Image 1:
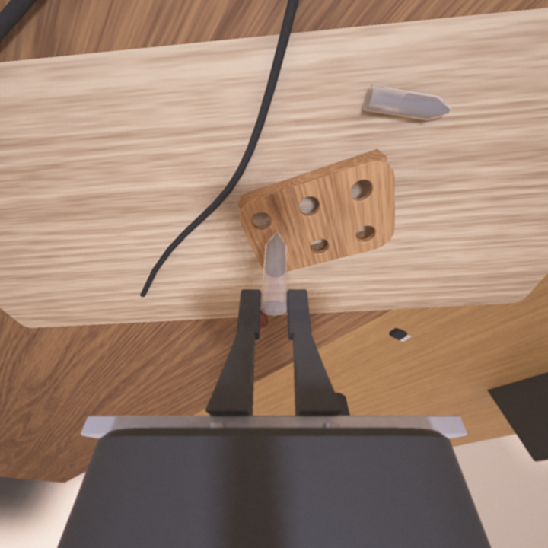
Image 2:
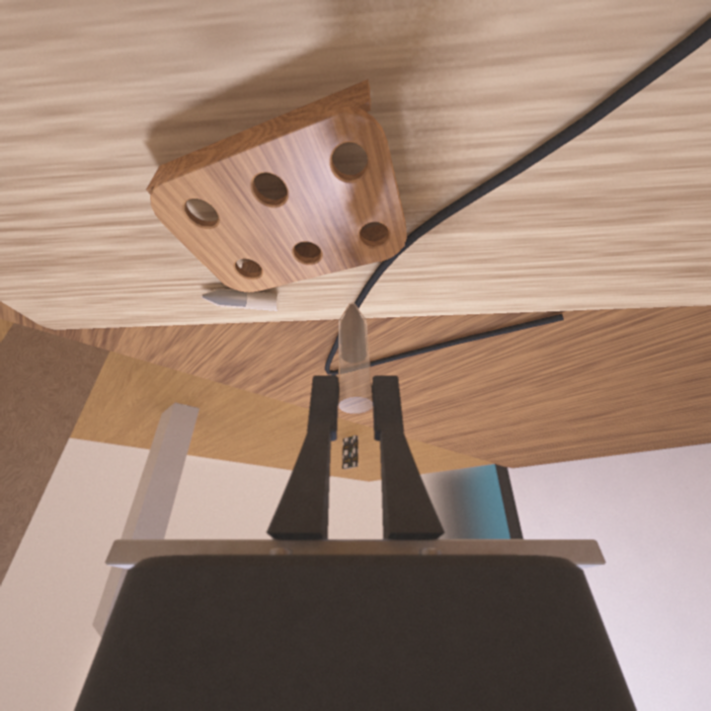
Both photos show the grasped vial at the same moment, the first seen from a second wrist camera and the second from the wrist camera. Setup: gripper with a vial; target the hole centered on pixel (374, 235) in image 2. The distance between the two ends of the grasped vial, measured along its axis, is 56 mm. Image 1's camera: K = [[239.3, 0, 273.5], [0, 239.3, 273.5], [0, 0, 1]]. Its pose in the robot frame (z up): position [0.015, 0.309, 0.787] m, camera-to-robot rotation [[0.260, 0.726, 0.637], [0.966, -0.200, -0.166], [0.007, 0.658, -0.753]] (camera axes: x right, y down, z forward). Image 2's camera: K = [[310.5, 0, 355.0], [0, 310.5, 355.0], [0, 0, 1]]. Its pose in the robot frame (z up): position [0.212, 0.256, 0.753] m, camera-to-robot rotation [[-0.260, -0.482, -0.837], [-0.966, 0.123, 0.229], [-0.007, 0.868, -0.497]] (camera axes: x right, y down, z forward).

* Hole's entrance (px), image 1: (261, 221)
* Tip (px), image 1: (276, 234)
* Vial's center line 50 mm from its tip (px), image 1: (274, 297)
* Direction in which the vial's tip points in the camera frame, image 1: [0.04, -0.75, 0.66]
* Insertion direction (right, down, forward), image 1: [-0.01, -0.66, 0.75]
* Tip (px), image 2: (351, 304)
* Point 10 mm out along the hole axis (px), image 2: (374, 249)
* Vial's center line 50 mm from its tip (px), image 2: (355, 391)
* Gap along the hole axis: 37 mm
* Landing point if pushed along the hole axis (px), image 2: (352, 252)
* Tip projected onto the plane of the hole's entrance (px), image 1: (276, 208)

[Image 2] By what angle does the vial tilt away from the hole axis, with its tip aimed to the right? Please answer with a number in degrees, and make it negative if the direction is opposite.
-3

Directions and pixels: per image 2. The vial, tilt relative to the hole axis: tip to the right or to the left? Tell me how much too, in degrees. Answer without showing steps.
Left, 3°

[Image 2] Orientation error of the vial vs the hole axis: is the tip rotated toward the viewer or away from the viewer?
Away

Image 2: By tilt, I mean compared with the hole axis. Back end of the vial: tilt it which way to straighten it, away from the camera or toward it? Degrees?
Away from the camera, 8°

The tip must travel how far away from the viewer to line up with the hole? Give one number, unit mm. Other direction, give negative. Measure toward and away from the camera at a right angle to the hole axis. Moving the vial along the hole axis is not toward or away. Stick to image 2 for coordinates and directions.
-11

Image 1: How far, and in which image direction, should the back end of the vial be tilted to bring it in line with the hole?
2° to the right

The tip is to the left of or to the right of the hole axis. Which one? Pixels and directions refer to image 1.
Right

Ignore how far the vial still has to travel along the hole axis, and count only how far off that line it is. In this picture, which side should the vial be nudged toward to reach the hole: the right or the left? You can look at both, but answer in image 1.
It should be nudged toward the left.
